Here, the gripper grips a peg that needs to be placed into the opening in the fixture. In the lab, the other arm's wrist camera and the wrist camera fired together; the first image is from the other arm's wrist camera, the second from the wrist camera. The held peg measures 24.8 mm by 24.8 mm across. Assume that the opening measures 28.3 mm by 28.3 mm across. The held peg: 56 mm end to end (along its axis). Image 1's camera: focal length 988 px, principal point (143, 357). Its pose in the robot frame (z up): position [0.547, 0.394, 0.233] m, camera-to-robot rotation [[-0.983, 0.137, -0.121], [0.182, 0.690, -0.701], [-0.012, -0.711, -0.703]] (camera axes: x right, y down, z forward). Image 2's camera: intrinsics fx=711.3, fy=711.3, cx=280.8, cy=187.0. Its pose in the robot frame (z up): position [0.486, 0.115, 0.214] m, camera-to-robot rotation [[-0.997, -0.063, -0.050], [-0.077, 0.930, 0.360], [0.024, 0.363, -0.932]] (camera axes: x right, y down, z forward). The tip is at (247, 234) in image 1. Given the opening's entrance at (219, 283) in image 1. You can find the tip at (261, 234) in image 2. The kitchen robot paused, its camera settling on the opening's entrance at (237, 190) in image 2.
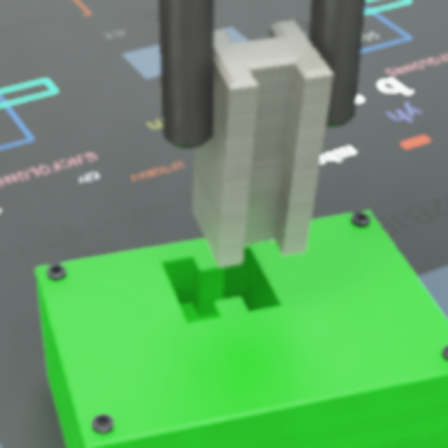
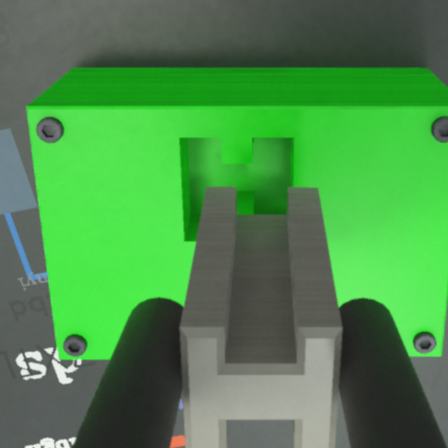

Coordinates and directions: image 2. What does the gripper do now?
Tilt the peg's rear end 2° toward the viewer, pivoting on its tip. Shift the peg 6.3 mm to the left and 2.9 mm toward the viewer. Then slide it straight in.
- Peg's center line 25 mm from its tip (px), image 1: (254, 159)
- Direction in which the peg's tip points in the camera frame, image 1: [0.00, 0.68, 0.73]
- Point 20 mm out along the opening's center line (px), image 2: (234, 223)
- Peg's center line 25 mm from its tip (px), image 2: (261, 292)
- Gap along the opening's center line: 19.0 mm
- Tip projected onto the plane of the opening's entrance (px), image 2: (262, 202)
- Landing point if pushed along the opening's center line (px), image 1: (243, 286)

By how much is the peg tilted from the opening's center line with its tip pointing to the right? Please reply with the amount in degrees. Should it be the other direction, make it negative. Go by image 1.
-1
